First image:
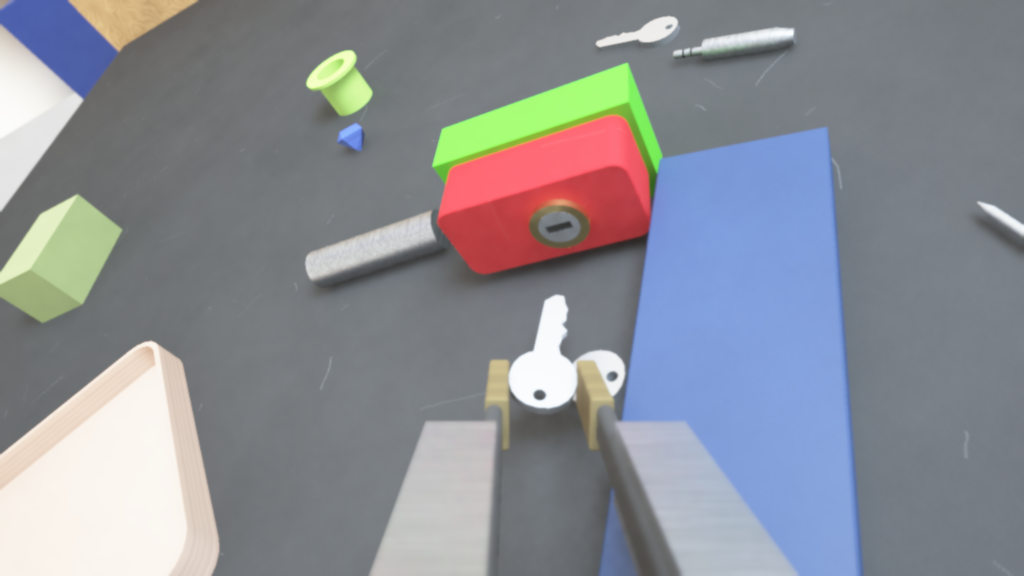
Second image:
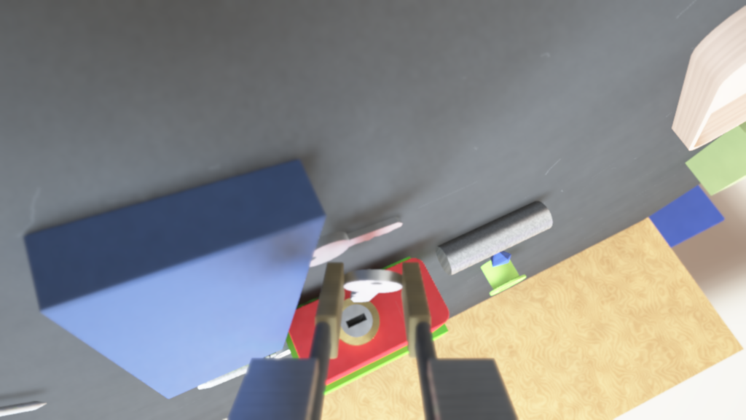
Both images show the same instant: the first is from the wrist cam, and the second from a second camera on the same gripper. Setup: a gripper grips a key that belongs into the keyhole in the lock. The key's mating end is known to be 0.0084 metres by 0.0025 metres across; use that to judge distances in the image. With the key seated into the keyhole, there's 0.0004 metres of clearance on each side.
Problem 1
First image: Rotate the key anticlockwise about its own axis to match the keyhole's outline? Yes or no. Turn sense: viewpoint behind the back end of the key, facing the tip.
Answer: Yes
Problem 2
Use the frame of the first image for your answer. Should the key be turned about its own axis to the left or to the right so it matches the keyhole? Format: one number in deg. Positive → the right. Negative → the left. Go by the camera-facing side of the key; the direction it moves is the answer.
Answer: -26
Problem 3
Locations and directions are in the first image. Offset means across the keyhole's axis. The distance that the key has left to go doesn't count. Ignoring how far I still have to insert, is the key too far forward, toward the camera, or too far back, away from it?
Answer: It's too far back.
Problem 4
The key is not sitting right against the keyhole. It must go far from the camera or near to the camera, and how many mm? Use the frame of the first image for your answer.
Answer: Near to the camera, by 3.4 mm.
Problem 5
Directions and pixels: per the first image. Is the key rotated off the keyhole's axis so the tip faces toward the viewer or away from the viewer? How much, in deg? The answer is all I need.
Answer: 3° away
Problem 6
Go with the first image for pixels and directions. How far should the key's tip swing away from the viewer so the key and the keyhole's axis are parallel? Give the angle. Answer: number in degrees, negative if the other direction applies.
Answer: -3
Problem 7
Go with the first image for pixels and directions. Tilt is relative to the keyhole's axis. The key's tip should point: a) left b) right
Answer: a
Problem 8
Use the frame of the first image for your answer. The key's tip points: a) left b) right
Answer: b
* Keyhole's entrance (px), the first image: (559, 227)
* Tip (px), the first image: (559, 298)
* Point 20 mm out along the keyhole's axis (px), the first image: (556, 271)
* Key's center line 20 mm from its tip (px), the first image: (549, 348)
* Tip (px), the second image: (356, 298)
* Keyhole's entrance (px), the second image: (356, 320)
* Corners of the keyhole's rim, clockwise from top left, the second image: (345, 321), (364, 312), (367, 319), (348, 328)
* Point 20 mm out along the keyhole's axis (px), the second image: (359, 311)
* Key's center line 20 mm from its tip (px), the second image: (366, 288)
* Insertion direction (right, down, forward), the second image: [-0.10, 0.40, 0.91]
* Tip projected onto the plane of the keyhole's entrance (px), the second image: (352, 312)
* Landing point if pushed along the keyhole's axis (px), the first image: (563, 234)
